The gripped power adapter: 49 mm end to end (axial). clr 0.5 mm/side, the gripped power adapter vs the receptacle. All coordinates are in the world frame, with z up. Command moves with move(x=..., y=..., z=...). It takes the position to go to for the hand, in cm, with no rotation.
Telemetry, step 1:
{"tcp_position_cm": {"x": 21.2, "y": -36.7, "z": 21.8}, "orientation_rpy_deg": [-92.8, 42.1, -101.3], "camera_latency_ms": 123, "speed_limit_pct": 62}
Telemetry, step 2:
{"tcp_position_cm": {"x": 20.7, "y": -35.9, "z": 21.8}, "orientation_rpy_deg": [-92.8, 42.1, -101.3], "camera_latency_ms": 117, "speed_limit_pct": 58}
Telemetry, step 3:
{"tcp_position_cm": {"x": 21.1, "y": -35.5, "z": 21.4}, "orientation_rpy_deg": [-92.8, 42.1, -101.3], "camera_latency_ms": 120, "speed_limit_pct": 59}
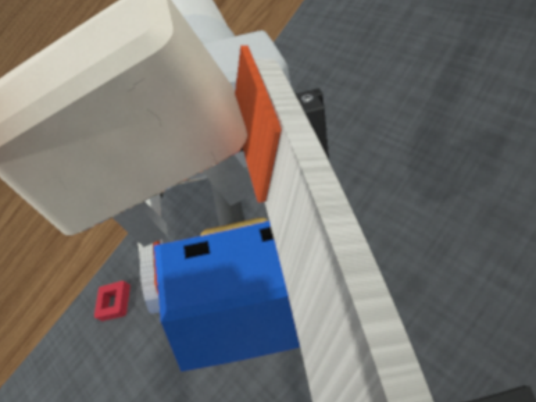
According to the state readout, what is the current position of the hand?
{"x": 21.1, "y": -35.5, "z": 21.4}
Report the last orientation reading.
[-92.8, 42.1, -101.3]
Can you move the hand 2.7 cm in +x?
move(x=23.8, y=-35.5, z=21.4)
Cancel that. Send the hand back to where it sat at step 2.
move(x=20.7, y=-35.9, z=21.8)
